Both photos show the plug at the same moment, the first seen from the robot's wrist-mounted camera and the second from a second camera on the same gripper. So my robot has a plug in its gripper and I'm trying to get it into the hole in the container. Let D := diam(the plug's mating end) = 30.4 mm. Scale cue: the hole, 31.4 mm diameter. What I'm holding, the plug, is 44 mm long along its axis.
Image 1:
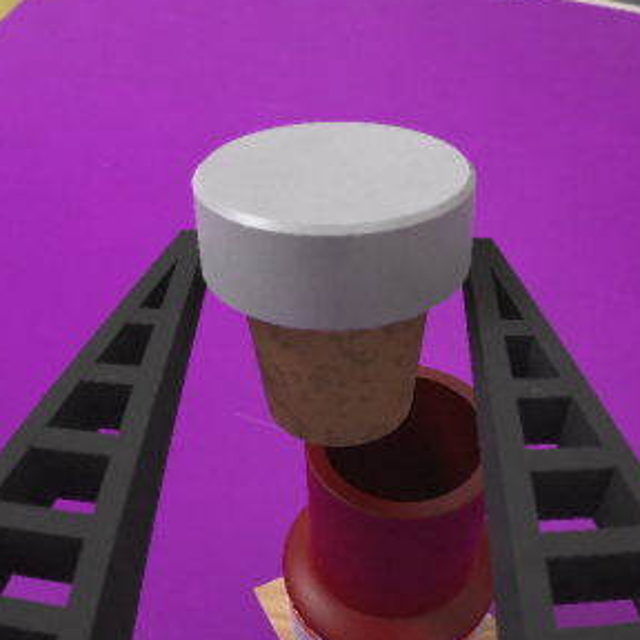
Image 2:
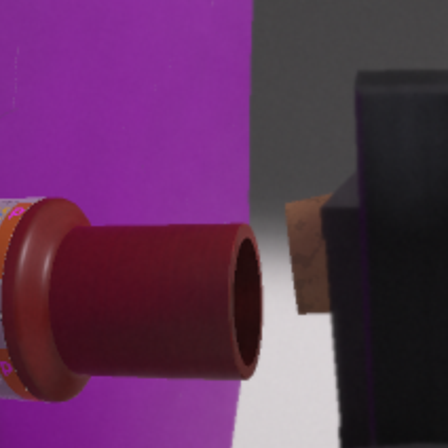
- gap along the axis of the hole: 12 mm

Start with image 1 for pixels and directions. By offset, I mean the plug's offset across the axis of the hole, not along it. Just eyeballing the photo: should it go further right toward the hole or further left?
It should go further right.

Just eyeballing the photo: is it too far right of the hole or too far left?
It's too far left.
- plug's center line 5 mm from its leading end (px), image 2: (312, 256)
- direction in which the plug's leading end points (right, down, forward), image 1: [-0.01, 0.90, 0.43]

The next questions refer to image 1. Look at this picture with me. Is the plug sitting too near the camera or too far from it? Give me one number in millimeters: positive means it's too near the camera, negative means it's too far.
+1 mm

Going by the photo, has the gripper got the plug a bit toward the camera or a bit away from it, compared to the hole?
A bit toward the camera, 1 mm.
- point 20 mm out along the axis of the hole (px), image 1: (410, 363)
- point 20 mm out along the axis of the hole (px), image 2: (329, 301)
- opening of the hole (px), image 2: (248, 301)
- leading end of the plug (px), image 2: (291, 259)
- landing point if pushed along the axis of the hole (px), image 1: (339, 437)
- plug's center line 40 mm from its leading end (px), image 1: (334, 191)
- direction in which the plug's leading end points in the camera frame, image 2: [-0.98, 0.11, -0.15]

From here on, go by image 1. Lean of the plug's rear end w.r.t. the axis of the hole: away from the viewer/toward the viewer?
away
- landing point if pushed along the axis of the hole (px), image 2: (241, 259)
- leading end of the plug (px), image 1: (339, 397)
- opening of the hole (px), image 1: (404, 434)
